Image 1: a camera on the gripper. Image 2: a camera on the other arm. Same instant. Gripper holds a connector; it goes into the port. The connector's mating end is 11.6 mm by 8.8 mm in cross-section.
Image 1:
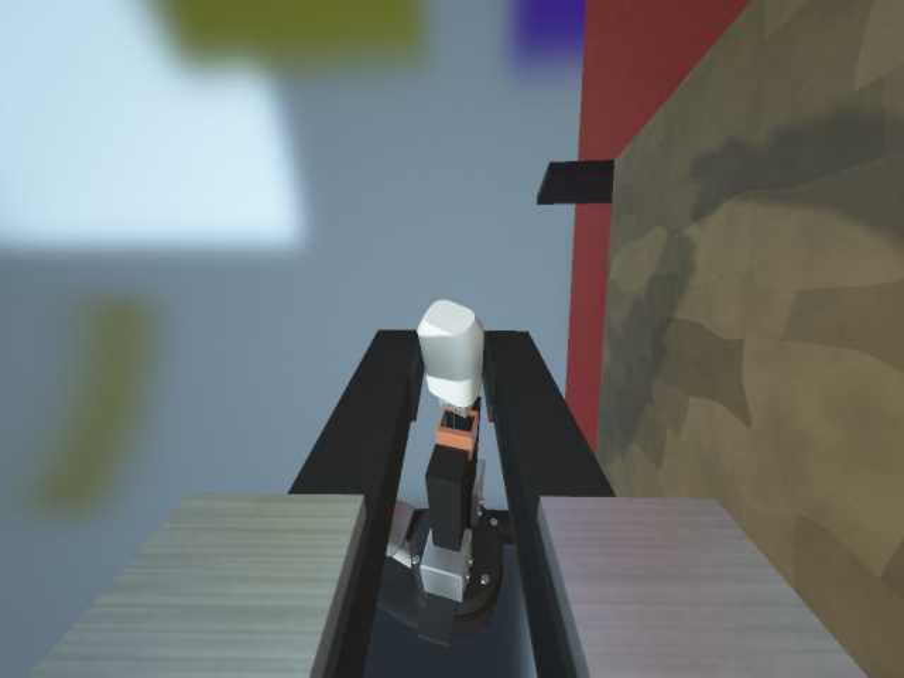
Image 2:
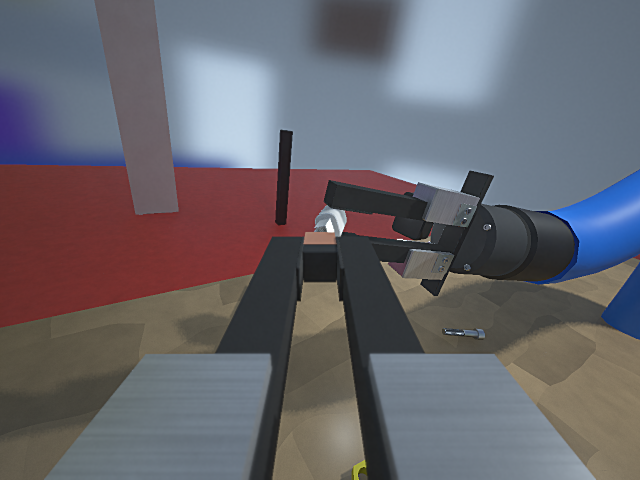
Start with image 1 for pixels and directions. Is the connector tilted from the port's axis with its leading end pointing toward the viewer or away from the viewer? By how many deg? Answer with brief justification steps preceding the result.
Leading end at (456, 404)
50 mm back along its center line: (450, 323)
If it were straight, that would be at (456, 298)
The difference has a component of 21.6 px toward the viewer
At about 2.07 px/mm, that's 21.6 / 2.07 = 10.4 mm
Its rear end leans asin(10.4 / 50) = 12° that way, so its leading end points away from the viewer
So: 12° away
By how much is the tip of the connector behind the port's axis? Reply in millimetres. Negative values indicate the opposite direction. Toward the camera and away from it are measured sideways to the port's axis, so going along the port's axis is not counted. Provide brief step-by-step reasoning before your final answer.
Image 1: leading end at (456, 404), port at (457, 421)
Image 2: leading end at (322, 236), port at (320, 245)
Let g be the gap along the axis, d the offset away from image 1's camera, and s the offset to the right in image 1
s ≈ -0.5 mm
In image 1 it looks 6.2 mm out along the axis: 0.59 g + 0.81 d = 6.2
In image 2 it looks 1.5 mm across the axis (right is positive): -0.97 d - 0.23 s = 1.5
Solving: g = 12.5 mm, d = -1.4 mm
So: -1.4
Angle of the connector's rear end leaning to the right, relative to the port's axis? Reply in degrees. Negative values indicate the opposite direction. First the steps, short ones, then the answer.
Leading end at (456, 404)
50 mm back along its center line: (450, 323)
If it were straight, that would be at (456, 298)
The difference has a component of 5.9 px to the left
At about 3.46 px/mm, that's 5.9 / 3.46 = 1.7 mm
Its rear end leans asin(1.7 / 50) = 2° that way, so its leading end points to the right
So: -2
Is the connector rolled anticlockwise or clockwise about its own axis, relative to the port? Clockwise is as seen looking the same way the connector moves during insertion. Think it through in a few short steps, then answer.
Across its leading end, its midline runs from (443, 398) to (469, 411)
Matched to the port, that would run from (442, 401) to (471, 407)
So it's rolled about 17° clockwise
So: Clockwise
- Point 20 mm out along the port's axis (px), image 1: (457, 389)
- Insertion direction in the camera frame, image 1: [0.01, 0.75, 0.66]
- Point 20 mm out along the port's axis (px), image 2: (320, 232)
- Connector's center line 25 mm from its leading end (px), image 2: (330, 223)
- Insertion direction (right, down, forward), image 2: [0.00, 0.37, -0.93]
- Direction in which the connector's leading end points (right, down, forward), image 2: [-0.21, 0.35, -0.91]
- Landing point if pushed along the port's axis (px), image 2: (322, 245)
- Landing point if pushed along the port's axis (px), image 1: (456, 424)
